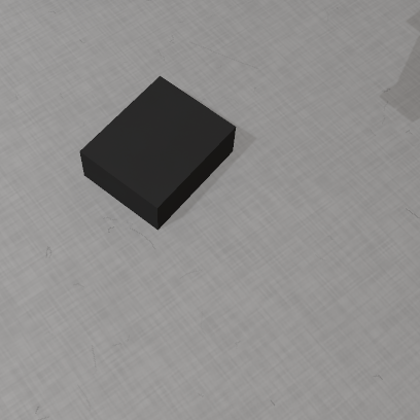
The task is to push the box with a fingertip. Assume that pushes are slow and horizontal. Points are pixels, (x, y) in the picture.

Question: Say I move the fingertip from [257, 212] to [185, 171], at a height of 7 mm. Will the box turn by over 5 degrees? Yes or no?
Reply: No

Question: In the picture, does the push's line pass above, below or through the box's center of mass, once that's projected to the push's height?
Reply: Through it

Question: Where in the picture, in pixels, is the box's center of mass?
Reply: [158, 151]

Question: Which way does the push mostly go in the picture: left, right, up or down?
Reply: left
